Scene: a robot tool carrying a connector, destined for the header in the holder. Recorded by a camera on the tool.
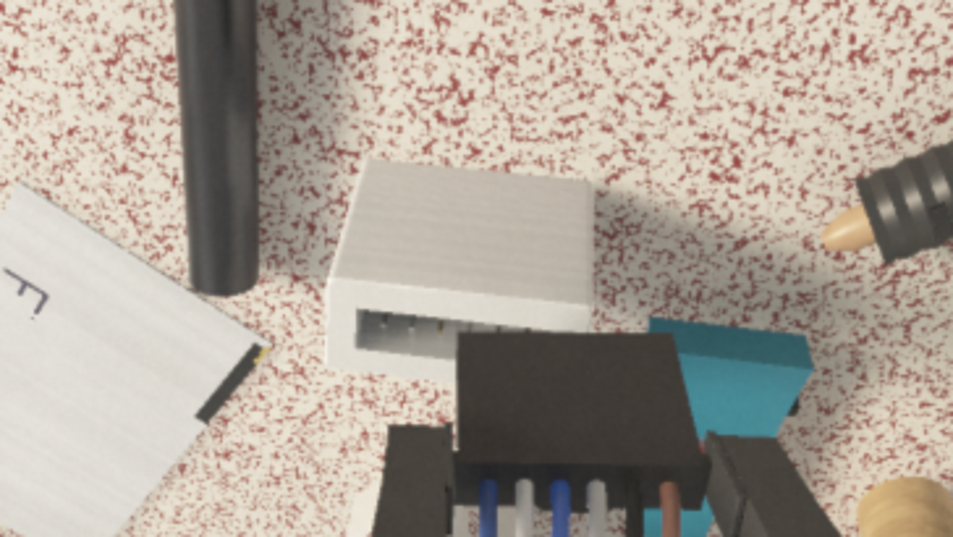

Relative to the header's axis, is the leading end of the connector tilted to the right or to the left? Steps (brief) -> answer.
Leading end at (561, 351)
20 mm back along its center line: (573, 449)
If it were straight, that would be at (558, 448)
The difference has a component of 14.9 px to the right
At about 8.34 px/mm, that's 14.9 / 8.34 = 1.8 mm
Its rear end leans asin(1.8 / 20) = 5° that way, so its leading end points to the left
Answer: Left

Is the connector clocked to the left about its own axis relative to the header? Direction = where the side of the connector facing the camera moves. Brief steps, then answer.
Across its leading end, its midline runs from (456, 350) to (668, 351)
Matched to the header, that would run from (456, 344) to (667, 357)
So it's rolled about 4° to the left
Answer: Yes

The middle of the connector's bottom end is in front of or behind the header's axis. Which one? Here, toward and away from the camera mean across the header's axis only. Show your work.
Leading end at (561, 351), header at (453, 340)
Gap along the axis ≈ 8.8 mm
Pushed straight in, it lands at (562, 313)
Its miss has a component of 33.4 px toward the viewer
Scale that way ≈ 5.81 px/mm
Offset = 33.4 / 5.81 = 5.7 mm
Answer: In front
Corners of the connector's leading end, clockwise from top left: (456, 330), (672, 331), (664, 371), (455, 370)
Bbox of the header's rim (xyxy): [354, 308, 557, 371]
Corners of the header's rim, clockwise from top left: (356, 308), (557, 331), (548, 371), (354, 348)
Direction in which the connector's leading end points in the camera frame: [0.08, -0.69, 0.72]
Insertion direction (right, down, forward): [0.17, -0.68, 0.71]
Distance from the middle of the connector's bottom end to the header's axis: 16.1 mm
